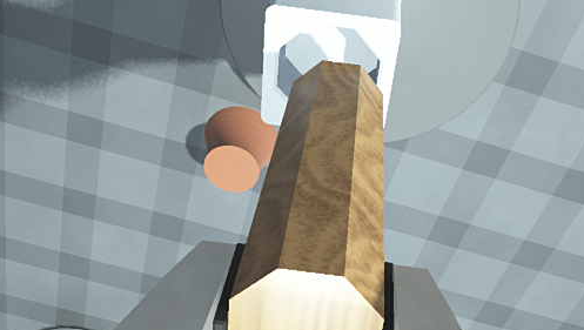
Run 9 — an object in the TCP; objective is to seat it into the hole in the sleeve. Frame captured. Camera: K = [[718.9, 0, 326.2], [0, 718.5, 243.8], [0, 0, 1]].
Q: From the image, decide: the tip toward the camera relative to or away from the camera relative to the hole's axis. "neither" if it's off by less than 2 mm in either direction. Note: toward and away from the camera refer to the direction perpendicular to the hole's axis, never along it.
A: away

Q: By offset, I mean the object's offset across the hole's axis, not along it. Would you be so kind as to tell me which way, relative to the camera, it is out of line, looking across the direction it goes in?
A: Away from the camera

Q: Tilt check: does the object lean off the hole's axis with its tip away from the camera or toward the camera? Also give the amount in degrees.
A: away, 7 deg
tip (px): (336, 106)
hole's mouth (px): (327, 75)
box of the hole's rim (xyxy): [276, 25, 379, 120]
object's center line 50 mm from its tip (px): (324, 188)
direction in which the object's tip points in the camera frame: [0.07, -0.55, 0.83]
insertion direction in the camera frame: [0.08, -0.64, 0.76]
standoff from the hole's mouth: 9.8 mm
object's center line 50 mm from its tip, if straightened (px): (321, 209)
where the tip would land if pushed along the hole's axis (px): (338, 90)
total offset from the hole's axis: 5.8 mm
